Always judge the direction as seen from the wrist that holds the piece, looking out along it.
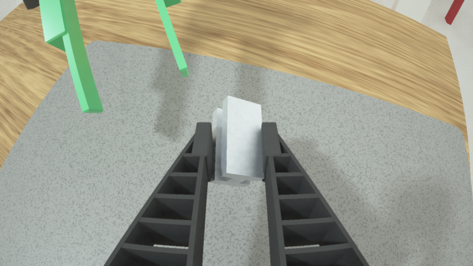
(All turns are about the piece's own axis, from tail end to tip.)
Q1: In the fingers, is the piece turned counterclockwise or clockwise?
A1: clockwise
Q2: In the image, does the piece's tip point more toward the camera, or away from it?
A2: away
